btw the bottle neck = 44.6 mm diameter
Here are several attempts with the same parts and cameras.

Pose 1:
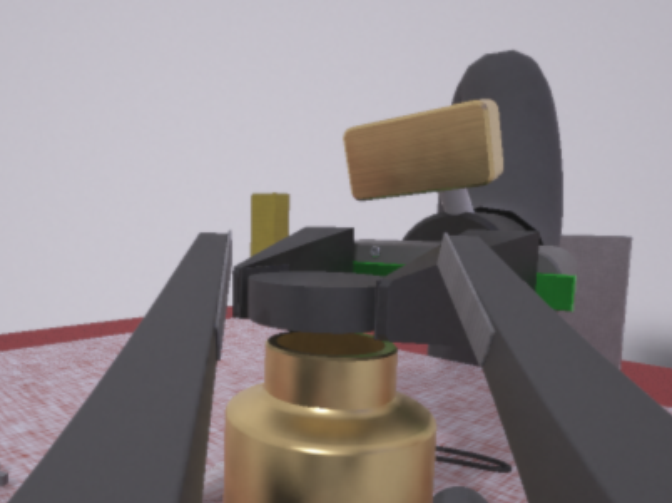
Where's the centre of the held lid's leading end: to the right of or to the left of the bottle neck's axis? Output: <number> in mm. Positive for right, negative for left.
-3.4
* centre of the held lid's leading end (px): [321, 318]

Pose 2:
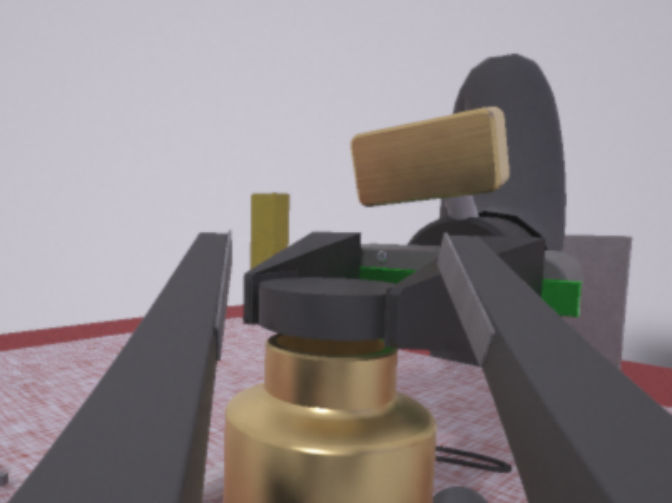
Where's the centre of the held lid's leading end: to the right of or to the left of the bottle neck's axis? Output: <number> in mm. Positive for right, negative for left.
0.0
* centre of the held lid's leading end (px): [330, 325]

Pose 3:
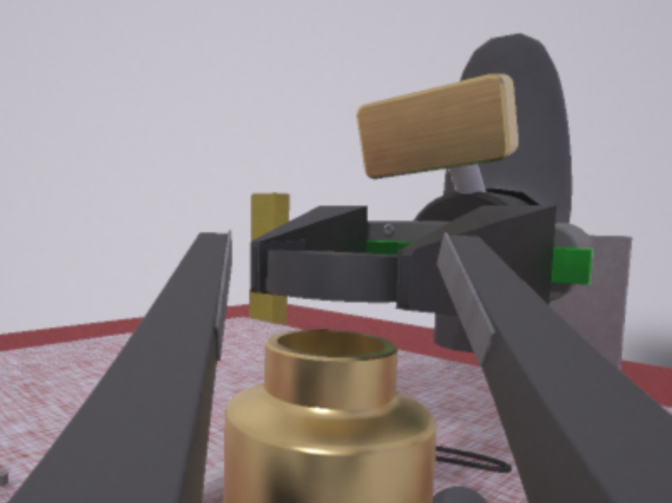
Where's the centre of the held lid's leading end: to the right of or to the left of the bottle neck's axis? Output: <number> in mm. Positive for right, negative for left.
2.5
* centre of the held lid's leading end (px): [339, 294]

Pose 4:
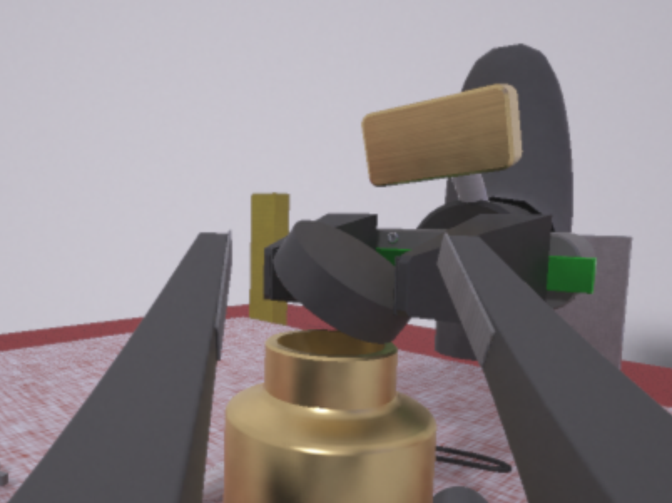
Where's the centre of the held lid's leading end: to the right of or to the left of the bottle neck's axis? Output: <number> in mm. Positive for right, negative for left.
1.1
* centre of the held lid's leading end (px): [335, 294]

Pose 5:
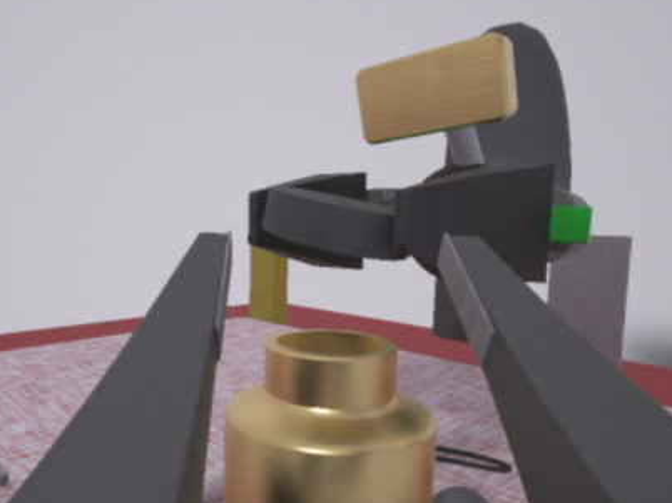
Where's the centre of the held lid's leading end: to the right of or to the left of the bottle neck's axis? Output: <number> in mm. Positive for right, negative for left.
0.0
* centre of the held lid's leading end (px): [333, 241]

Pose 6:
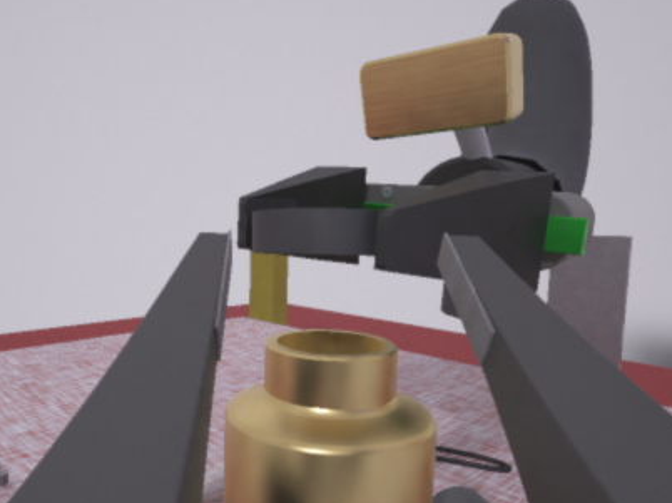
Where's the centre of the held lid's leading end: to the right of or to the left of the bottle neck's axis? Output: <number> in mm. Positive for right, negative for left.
-2.7
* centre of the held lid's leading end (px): [325, 254]

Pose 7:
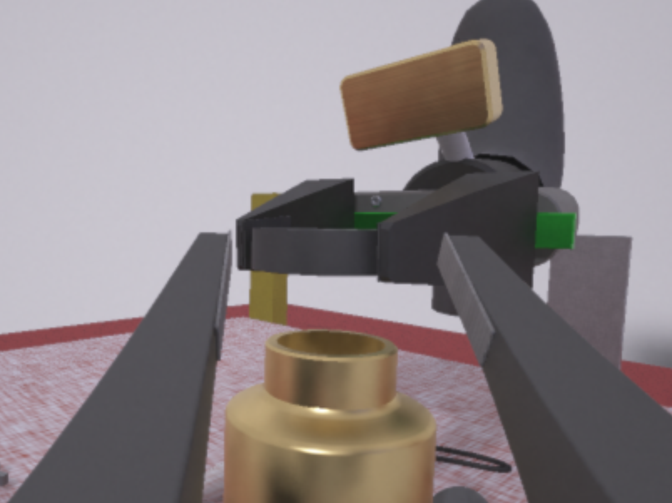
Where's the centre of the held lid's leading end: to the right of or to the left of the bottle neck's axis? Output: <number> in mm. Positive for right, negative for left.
-3.1
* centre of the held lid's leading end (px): [323, 269]

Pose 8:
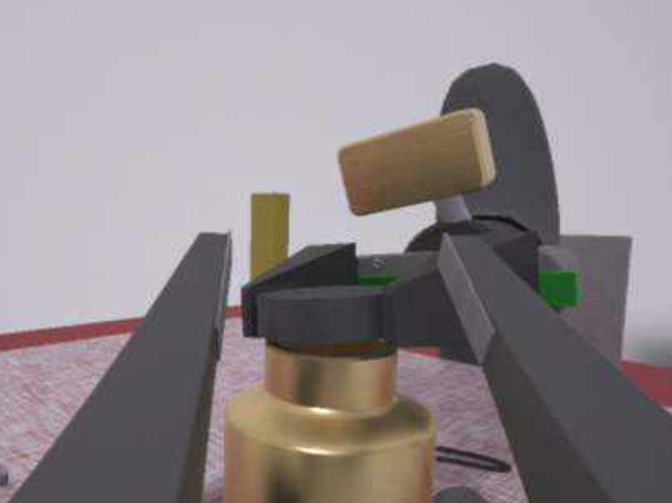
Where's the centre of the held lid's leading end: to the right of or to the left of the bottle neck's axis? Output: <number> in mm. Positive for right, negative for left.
0.0
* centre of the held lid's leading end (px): [330, 331]
